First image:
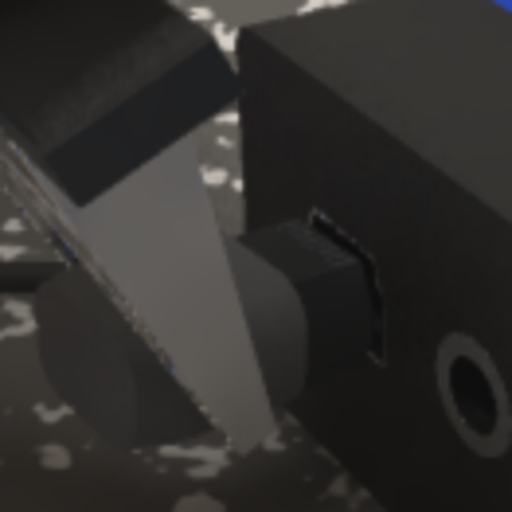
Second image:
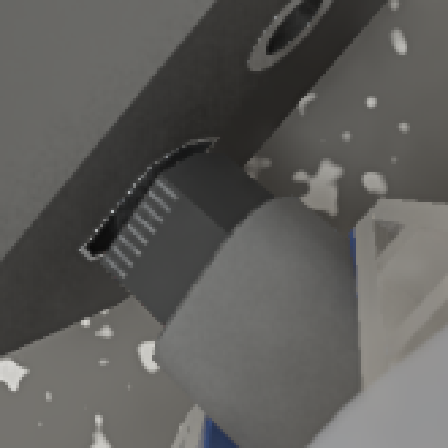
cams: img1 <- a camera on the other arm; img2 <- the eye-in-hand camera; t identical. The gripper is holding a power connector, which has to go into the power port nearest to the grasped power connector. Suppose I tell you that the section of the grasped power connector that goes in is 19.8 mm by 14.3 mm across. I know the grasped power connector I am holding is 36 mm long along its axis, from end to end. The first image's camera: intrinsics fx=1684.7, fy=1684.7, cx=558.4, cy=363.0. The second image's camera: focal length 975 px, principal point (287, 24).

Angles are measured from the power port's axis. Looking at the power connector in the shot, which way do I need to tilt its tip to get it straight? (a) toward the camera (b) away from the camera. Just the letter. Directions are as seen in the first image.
a
